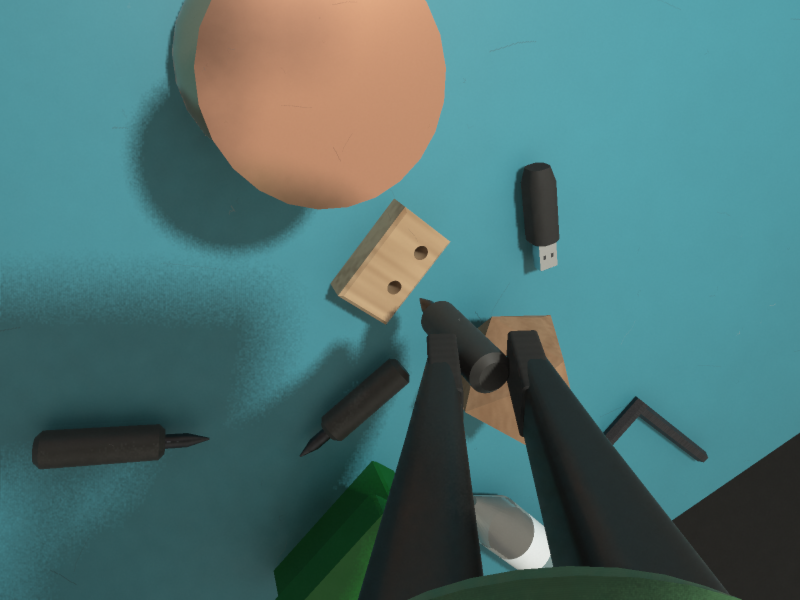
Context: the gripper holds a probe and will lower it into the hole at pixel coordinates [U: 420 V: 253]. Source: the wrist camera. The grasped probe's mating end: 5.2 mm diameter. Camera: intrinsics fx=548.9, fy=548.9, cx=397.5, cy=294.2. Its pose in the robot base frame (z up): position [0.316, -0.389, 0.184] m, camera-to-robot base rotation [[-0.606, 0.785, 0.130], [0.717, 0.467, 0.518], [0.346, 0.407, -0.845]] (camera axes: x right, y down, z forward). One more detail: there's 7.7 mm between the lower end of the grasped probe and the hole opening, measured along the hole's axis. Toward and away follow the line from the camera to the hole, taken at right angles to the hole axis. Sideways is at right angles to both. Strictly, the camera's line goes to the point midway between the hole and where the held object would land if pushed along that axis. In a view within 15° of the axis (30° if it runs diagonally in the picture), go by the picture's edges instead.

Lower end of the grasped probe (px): [420, 298]
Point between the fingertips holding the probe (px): [481, 355]
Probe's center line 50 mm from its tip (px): [484, 366]
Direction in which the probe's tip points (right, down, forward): [-0.32, -0.37, 0.87]
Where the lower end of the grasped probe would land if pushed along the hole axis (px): [412, 290]
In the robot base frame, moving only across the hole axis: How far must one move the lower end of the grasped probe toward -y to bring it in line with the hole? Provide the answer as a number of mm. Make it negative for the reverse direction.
6.9
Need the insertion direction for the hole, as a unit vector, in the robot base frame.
[0.00, 0.00, -1.00]
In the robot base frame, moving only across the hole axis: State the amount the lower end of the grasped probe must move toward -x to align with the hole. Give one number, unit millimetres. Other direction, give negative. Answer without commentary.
13.0
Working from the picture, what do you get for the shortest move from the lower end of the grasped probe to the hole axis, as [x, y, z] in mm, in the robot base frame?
[-13.0, -6.9, 0.0]
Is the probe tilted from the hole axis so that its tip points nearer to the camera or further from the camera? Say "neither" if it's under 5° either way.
neither
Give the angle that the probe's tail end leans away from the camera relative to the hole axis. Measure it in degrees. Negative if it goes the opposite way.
-3
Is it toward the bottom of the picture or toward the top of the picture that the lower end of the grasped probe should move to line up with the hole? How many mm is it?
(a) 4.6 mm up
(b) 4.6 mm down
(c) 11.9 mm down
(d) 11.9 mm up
d
